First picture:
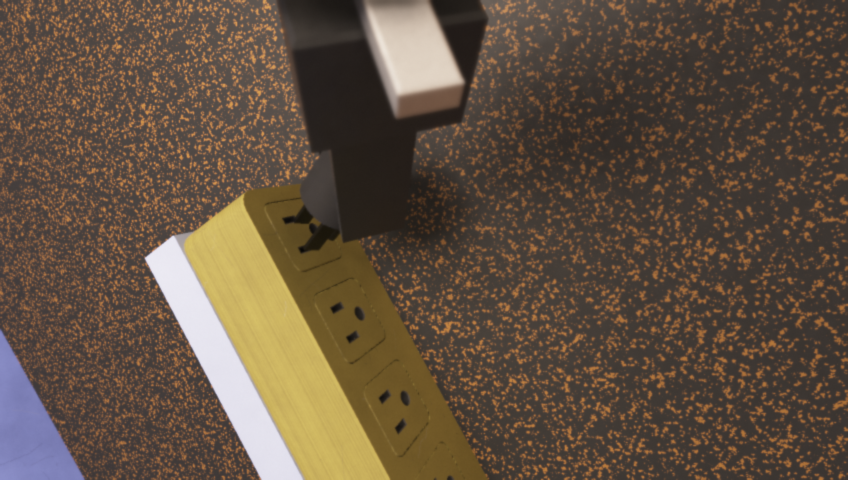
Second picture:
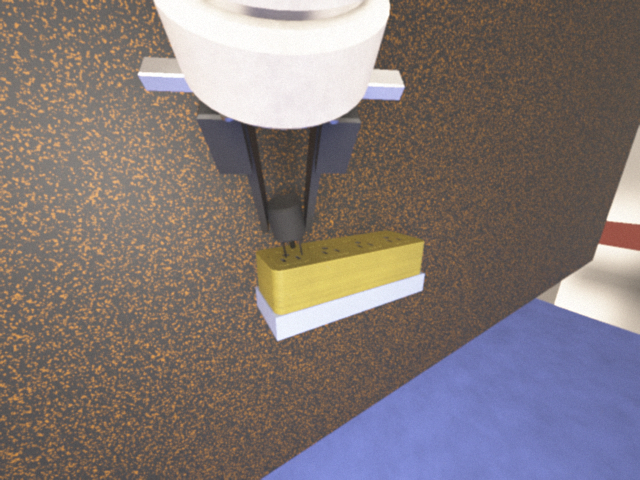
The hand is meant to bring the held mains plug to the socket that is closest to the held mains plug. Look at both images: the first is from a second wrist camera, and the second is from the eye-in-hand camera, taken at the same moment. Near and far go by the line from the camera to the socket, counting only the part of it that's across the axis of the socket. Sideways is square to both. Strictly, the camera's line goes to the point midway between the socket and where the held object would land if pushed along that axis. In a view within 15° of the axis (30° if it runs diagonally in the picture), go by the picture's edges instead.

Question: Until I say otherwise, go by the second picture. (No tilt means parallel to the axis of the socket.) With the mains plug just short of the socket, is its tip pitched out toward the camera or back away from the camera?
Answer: Back away from the camera

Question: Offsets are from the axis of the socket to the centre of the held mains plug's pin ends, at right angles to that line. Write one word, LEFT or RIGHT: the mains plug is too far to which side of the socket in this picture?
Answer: RIGHT

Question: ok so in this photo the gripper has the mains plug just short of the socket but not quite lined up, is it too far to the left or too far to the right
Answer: too far to the right

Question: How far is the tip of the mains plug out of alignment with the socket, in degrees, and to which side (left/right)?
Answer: 8 degrees, right

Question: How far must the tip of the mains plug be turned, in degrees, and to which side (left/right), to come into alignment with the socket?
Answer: 8 degrees, left

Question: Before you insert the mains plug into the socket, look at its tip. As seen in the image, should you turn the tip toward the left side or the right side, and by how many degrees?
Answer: The left side, 8 degrees

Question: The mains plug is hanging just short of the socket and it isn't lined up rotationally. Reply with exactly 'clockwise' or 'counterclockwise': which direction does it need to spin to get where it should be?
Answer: counterclockwise

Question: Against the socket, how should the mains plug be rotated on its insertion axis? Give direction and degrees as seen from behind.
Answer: Anticlockwise 21°
